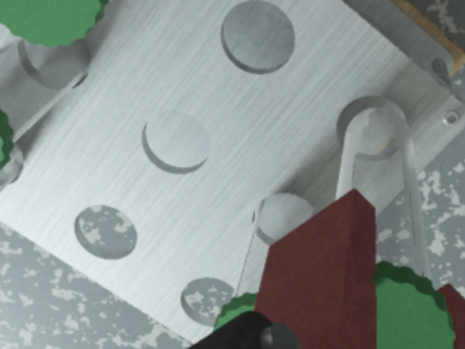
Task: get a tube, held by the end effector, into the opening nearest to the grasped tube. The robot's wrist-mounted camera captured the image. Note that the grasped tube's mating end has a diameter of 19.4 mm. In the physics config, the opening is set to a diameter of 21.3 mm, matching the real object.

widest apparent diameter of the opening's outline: 71 px
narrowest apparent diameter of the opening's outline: 66 px
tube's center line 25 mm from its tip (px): (378, 167)
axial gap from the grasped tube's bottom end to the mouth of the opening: 6.0 mm
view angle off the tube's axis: 17°
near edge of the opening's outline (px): (371, 95)
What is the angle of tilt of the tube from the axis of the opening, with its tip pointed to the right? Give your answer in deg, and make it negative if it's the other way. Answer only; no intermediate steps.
0
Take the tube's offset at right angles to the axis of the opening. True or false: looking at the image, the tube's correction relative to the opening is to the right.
False
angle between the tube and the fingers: 13°
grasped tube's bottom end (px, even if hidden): (378, 139)
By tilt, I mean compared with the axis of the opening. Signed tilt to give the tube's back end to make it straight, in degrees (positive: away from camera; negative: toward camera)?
+7°
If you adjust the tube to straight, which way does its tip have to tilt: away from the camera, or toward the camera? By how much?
Toward the camera, 7 degrees
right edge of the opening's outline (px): (407, 129)
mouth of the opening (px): (371, 129)
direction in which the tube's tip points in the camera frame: [0.07, -0.39, 0.92]
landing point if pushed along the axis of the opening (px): (378, 130)
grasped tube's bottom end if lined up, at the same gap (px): (371, 137)
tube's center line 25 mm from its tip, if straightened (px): (378, 177)
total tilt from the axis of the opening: 7°
